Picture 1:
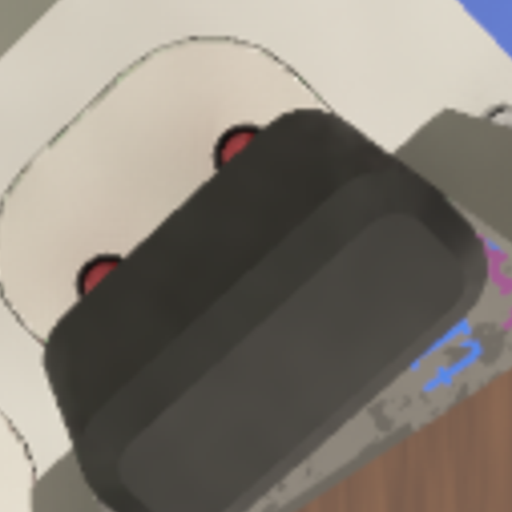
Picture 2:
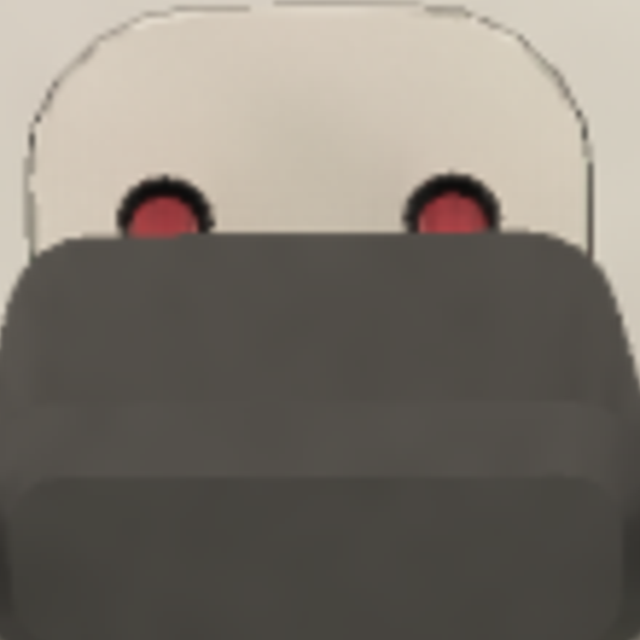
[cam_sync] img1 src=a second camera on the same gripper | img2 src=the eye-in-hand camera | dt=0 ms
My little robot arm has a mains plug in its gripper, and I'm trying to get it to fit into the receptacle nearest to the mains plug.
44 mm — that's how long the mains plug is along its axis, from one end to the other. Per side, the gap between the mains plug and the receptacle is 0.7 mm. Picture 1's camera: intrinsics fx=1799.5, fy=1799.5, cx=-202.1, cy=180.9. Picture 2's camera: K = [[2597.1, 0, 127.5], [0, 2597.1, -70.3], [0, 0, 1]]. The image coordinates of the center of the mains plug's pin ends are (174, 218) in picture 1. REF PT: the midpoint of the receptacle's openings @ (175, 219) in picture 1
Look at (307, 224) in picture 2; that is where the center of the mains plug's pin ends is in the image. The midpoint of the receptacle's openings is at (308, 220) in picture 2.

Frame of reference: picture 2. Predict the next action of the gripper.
It's lined up and straight, so guide it straight in.
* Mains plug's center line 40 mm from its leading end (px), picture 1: (275, 356)
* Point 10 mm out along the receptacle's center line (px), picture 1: (196, 248)
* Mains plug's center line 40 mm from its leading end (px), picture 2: (313, 520)
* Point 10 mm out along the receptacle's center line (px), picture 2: (308, 281)
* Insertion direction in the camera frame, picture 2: [0.06, -0.27, 0.96]
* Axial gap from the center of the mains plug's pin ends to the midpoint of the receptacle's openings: 0.2 mm
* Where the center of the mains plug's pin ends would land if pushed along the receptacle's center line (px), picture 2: (307, 223)
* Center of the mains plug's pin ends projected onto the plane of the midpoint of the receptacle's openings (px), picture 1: (173, 218)
